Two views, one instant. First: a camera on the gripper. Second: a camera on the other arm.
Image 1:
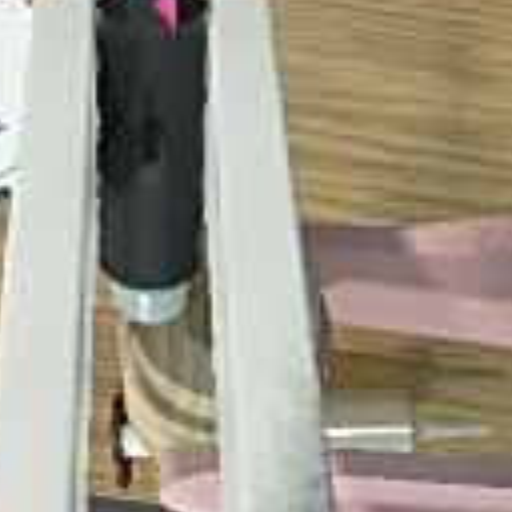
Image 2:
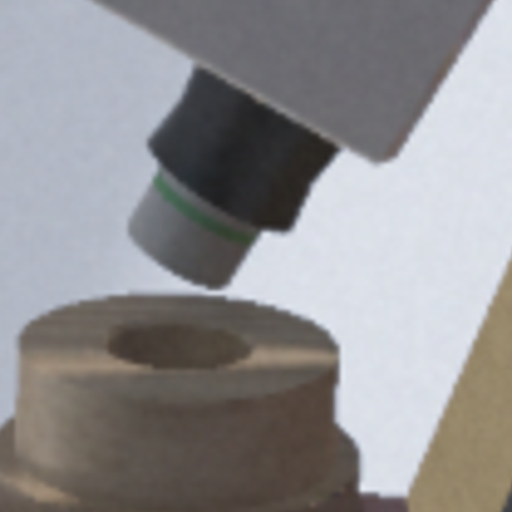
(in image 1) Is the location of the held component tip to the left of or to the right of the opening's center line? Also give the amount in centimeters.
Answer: left, 0.74 cm

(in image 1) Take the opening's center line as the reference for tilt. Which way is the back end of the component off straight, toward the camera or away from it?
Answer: Away from the camera, by 29°.

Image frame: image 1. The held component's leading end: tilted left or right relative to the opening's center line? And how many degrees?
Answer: left, 1 degree

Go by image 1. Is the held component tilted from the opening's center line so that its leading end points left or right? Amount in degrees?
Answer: left, 1 degree

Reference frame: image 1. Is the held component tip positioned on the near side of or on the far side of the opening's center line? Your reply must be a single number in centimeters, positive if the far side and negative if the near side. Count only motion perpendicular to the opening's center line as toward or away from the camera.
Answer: -0.03

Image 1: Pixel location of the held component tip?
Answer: (150, 299)

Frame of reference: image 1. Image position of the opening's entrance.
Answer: (225, 307)

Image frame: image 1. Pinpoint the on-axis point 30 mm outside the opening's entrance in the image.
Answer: (230, 174)

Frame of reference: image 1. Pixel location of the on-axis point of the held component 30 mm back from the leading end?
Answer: (151, 36)

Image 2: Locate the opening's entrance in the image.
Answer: (178, 342)

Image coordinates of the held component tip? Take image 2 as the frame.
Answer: (175, 256)

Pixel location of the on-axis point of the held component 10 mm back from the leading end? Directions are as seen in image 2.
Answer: (259, 120)

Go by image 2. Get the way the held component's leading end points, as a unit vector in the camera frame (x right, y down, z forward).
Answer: [-0.51, 0.85, 0.11]

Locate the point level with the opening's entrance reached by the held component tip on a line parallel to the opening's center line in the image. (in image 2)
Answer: (174, 302)

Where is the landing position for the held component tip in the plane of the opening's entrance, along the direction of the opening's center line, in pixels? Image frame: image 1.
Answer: (151, 310)
